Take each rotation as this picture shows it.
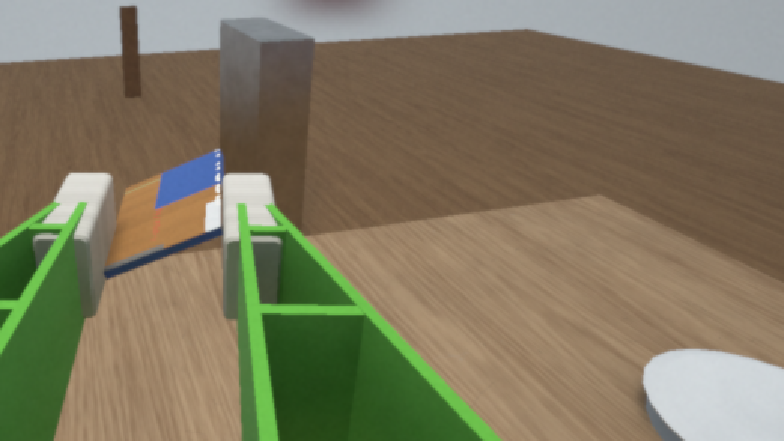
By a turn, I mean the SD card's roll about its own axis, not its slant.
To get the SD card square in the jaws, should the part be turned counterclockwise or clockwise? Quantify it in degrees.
25.3 degrees clockwise
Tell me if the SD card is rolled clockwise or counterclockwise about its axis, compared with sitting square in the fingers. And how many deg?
25.3 degrees counterclockwise
